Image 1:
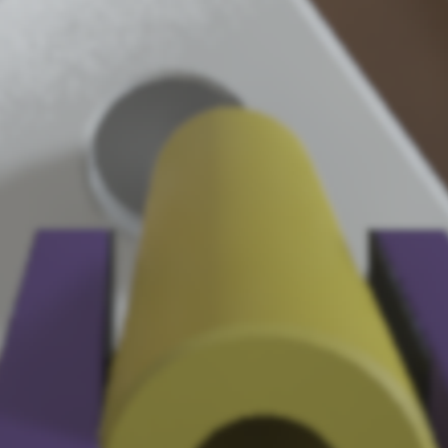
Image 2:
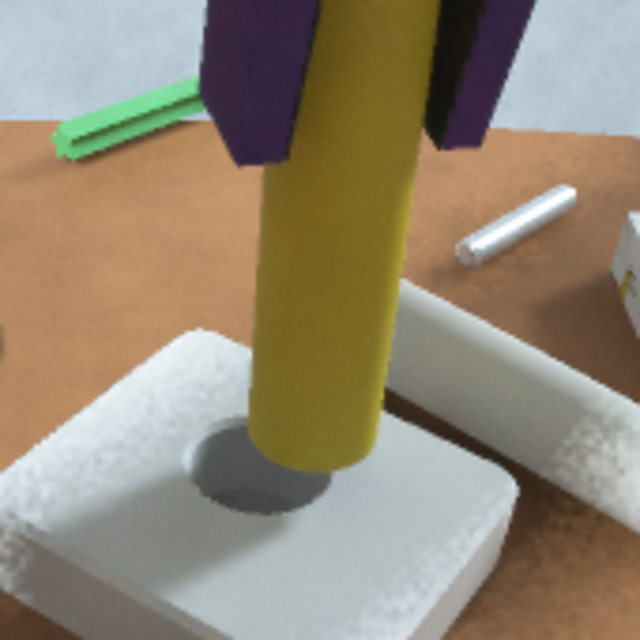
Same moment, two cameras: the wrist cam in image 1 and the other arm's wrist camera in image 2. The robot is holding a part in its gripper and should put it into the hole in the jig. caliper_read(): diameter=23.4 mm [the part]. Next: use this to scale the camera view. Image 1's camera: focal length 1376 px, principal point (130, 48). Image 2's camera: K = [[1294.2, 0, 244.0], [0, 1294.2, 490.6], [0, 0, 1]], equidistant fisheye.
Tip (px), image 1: (234, 188)
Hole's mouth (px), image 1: (171, 161)
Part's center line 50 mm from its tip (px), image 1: (243, 282)
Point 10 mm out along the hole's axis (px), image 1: (174, 172)
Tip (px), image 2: (312, 427)
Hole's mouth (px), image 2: (258, 463)
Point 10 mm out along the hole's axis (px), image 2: (263, 420)
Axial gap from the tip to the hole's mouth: 8.8 mm
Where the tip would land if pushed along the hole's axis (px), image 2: (306, 464)
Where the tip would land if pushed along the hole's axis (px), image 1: (229, 178)

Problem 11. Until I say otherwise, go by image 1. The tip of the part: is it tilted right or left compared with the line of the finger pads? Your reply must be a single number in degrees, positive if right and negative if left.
3

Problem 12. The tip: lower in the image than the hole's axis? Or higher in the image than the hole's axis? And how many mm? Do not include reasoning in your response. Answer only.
Lower, 2.5 mm

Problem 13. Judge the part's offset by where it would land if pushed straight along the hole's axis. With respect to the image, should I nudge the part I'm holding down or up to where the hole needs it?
up

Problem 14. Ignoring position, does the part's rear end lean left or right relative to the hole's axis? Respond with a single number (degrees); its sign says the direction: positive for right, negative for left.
-3

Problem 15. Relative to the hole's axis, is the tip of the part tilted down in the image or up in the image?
Up

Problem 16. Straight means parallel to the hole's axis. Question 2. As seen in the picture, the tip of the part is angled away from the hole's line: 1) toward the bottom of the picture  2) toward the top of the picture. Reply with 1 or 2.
2

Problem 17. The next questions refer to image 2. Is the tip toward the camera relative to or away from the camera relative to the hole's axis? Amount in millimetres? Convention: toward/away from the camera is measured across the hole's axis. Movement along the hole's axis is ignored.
Away, 1.6 mm

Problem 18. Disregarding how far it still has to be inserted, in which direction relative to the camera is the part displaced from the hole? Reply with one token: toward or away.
away
